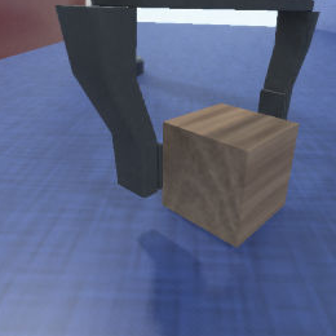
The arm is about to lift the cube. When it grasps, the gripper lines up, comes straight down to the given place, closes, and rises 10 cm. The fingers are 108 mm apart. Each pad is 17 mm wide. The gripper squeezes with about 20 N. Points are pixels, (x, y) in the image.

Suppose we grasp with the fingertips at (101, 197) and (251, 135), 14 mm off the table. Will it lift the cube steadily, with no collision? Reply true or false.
true
